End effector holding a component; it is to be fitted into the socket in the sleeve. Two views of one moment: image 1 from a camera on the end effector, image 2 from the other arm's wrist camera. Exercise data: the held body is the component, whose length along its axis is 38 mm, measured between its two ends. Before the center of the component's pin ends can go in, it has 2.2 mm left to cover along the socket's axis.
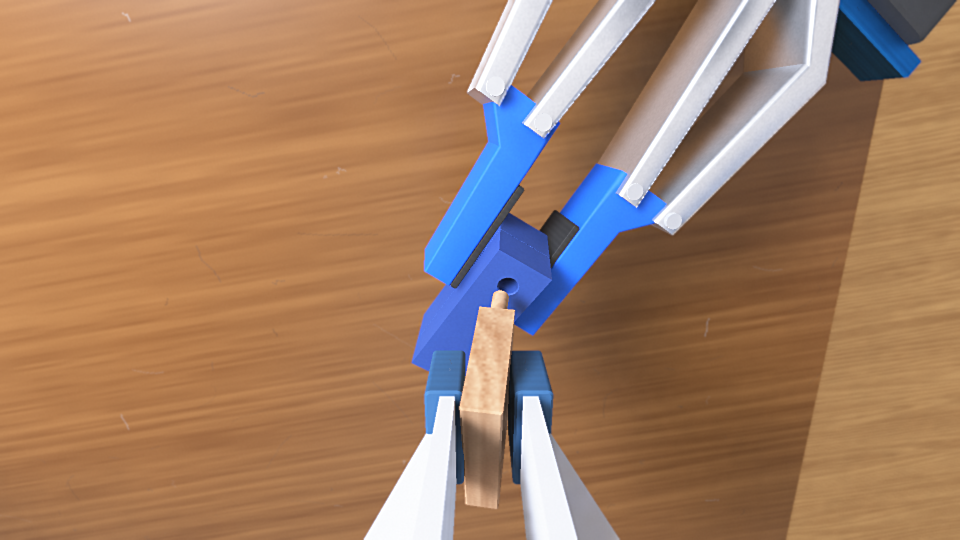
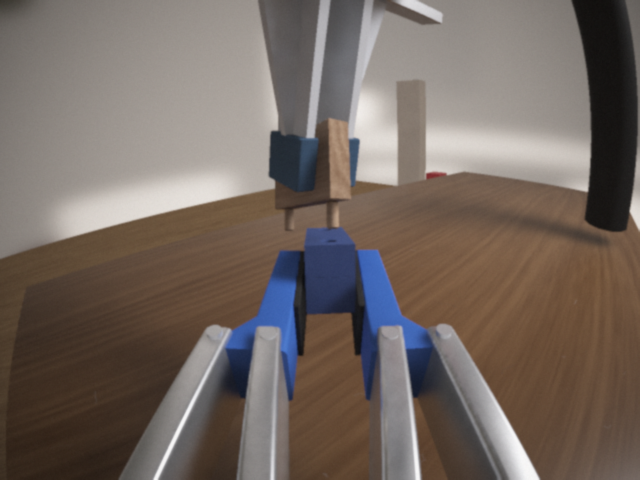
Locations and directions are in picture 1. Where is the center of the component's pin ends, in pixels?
(499, 337)
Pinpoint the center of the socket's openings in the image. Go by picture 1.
(476, 324)
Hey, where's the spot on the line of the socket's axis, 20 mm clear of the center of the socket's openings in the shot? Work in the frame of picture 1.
(470, 376)
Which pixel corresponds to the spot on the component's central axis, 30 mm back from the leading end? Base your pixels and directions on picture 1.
(486, 431)
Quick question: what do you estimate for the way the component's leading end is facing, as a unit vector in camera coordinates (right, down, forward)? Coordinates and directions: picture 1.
[0.14, -0.65, 0.75]
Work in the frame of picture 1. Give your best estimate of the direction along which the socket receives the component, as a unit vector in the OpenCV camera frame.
[0.07, -0.57, 0.82]
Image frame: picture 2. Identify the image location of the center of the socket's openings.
(326, 234)
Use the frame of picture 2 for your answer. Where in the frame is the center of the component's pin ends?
(308, 230)
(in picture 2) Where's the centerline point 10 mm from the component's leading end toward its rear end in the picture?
(308, 204)
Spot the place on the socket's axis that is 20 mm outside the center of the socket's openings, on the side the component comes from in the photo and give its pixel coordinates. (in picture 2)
(325, 184)
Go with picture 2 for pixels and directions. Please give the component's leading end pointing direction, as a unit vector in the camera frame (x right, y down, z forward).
[0.02, 1.00, 0.03]
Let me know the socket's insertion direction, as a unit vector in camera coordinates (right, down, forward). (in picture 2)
[0.03, 0.99, 0.16]
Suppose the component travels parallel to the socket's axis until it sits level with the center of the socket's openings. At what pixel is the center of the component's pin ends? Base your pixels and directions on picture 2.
(308, 235)
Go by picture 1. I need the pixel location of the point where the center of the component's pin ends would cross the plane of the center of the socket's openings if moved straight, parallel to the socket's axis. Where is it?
(499, 331)
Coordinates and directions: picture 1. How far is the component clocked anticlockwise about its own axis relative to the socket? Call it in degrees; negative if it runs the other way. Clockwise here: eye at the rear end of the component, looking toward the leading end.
32
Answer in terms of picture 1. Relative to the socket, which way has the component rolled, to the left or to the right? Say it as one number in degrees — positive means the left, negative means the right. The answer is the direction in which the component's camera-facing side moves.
32
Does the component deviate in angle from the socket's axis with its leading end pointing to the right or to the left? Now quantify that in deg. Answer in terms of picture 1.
right, 4°
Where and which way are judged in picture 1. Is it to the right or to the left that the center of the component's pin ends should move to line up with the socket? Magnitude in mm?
left, 7.0 mm
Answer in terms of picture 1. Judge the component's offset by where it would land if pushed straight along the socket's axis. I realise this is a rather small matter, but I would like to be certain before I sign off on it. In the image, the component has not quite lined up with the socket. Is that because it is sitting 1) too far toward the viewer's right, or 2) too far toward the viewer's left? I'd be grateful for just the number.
1
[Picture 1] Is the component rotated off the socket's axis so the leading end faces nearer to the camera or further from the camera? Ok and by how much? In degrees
nearer, 7°
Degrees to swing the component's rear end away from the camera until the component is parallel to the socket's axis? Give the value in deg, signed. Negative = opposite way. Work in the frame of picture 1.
-7
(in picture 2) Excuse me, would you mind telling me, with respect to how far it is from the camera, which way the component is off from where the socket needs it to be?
Too near the camera
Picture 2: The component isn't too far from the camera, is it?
No, it isn't.
